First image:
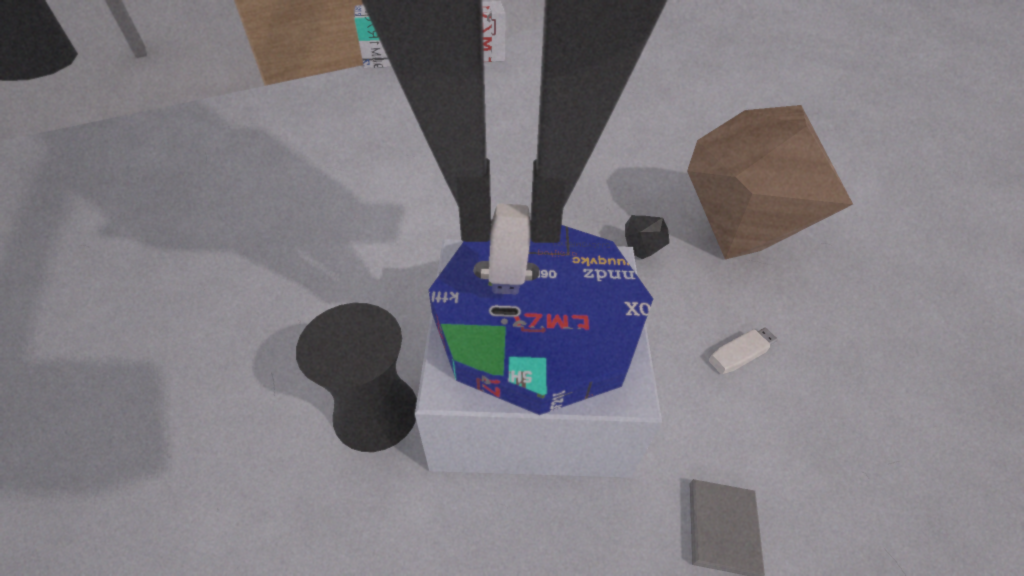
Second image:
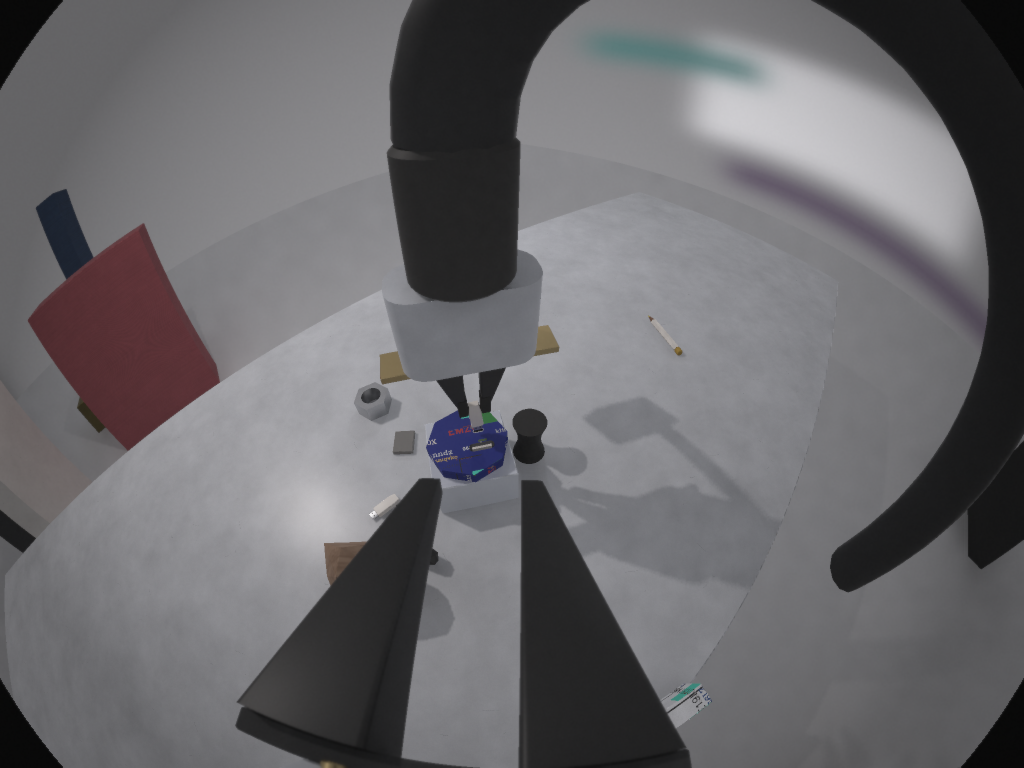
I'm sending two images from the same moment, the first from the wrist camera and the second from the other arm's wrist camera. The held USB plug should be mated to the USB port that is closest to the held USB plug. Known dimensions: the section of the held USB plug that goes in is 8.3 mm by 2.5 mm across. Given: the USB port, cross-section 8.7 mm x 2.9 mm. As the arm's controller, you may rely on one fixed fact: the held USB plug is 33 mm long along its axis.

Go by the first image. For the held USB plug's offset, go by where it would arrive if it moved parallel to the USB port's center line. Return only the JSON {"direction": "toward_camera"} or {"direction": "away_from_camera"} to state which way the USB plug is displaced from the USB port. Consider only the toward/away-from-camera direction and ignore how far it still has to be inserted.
{"direction": "away_from_camera"}
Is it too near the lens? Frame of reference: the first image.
No
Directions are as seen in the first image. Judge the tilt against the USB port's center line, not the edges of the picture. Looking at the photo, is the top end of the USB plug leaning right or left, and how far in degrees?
Right, 2°
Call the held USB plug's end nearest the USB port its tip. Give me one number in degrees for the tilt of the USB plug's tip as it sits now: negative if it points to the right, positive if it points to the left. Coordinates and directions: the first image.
+2°
